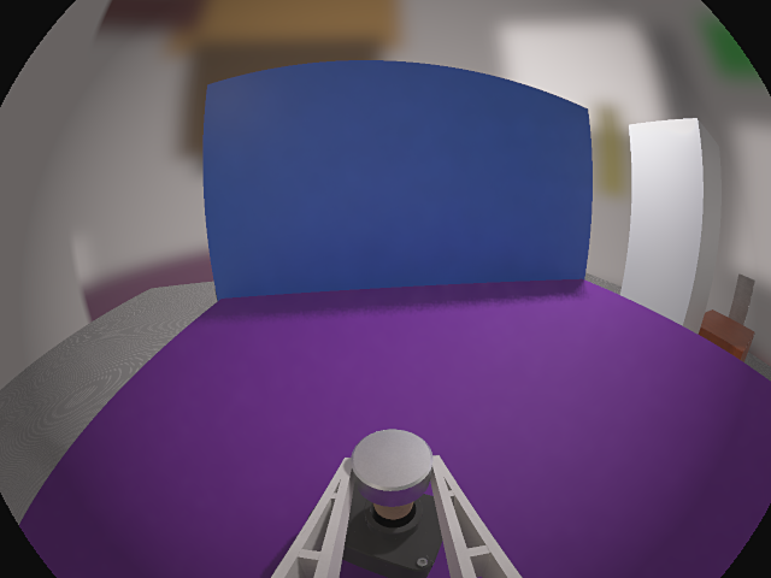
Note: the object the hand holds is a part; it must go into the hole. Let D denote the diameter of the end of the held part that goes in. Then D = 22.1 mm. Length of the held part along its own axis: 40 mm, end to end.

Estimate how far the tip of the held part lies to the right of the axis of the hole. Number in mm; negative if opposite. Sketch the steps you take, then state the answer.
Bottom at (393, 503), hole at (393, 509)
Gap along the axis ≈ 6.5 mm
Pushed straight in, it lands at (393, 509)
Its miss has a component of 0.0 px to the right
Scale that way ≈ 2.04 px/mm
Offset = 0.0 / 2.04 = 0.0 mm
So: 0.0
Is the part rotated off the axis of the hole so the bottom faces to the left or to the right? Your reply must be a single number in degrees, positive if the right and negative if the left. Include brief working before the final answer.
Bottom at (393, 503)
30 mm back along its center line: (392, 470)
If it were straight, that would be at (392, 471)
The difference has a component of 0.4 px to the left
At about 2.52 px/mm, that's 0.4 / 2.52 = 0.2 mm
Its rear end leans asin(0.2 / 30) = 0° that way
So: 0
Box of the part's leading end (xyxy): [374, 488, 412, 519]
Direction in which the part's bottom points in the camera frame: [0.03, 0.95, 0.32]
